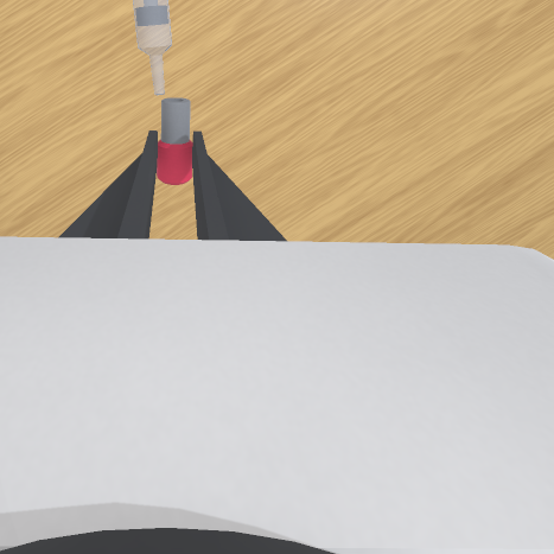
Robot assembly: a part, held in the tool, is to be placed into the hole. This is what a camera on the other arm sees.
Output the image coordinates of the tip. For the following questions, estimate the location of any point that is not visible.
(159,94)
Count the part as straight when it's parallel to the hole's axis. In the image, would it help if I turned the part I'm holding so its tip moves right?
No
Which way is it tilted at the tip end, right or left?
right
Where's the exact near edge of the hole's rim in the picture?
(176,101)
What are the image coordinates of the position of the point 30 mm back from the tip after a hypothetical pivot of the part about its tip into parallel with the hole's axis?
(160,10)
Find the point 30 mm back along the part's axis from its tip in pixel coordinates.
(151,10)
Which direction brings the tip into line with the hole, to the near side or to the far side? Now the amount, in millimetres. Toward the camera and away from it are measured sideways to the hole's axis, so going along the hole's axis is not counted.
Can't tell exactly from this view: somewhere between 9 mm to the near side and 1 mm to the far side. A closer look or another angle would help.
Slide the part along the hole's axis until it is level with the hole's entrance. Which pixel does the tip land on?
(159,99)
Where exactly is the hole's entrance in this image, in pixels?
(176,100)
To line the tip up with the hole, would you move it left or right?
right
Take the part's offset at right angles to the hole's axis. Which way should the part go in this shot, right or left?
It should go right.
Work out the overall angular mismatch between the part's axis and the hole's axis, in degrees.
6°
